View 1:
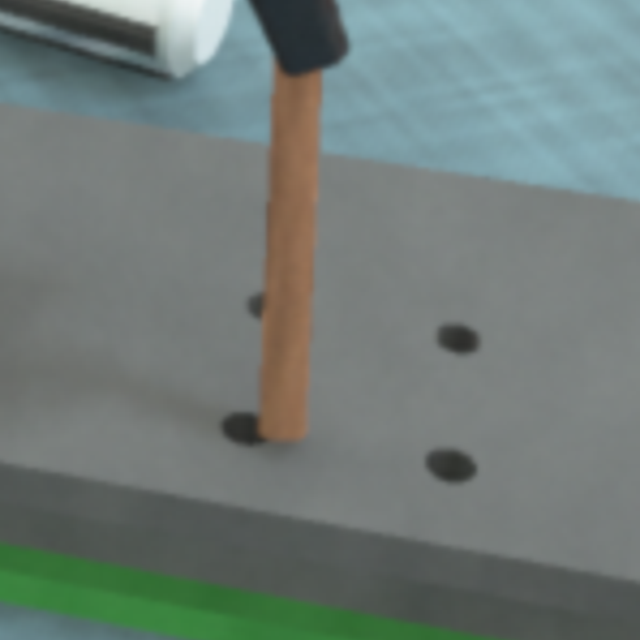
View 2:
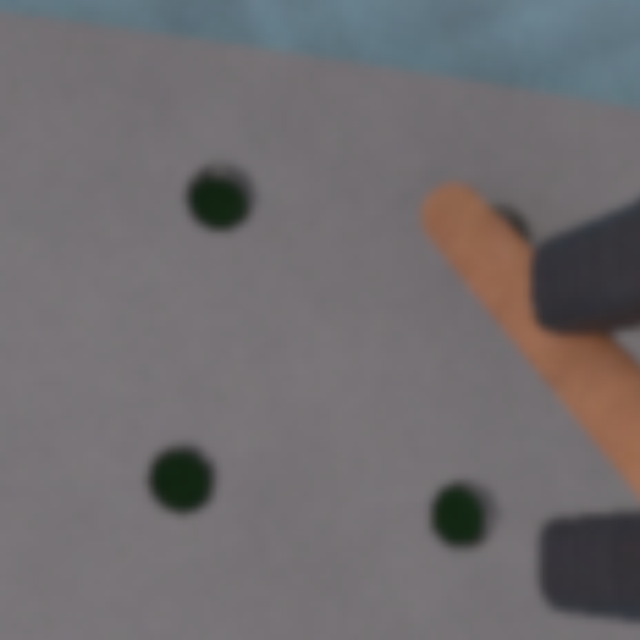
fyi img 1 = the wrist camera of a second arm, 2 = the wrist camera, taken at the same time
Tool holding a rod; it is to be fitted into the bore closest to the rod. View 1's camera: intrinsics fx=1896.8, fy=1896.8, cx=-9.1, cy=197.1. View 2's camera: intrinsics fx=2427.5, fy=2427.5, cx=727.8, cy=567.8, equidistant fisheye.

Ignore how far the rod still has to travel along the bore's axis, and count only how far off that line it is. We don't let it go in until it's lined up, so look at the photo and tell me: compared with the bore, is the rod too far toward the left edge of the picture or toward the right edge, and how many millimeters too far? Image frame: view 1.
Toward the right edge, 3.9 mm
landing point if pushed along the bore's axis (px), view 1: [280, 441]
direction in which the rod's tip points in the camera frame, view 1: [-0.01, 0.98, 0.21]
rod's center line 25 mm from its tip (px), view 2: [527, 299]
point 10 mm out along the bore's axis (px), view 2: [521, 216]
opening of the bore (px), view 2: [497, 237]
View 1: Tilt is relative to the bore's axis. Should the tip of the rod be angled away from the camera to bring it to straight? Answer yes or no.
yes
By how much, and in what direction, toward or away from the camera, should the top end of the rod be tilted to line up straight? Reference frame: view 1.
22° toward the camera
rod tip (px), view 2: [452, 214]
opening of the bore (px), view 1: [245, 428]
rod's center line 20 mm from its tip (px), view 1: [289, 252]
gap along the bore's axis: 1.2 mm
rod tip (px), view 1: [282, 433]
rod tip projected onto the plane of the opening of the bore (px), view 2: [450, 217]
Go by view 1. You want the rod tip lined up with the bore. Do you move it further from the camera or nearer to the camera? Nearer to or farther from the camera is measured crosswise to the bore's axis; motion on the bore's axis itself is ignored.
further
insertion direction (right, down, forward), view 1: [-0.03, 0.82, 0.58]
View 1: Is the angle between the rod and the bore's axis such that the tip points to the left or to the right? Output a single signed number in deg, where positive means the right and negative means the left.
6
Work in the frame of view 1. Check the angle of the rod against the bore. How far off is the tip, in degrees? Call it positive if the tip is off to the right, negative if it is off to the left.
+6°
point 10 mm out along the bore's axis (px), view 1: [256, 357]
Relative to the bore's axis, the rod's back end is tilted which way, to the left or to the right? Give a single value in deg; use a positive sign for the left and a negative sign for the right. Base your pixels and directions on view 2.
-4
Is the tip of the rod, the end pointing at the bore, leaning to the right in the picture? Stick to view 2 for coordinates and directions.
No
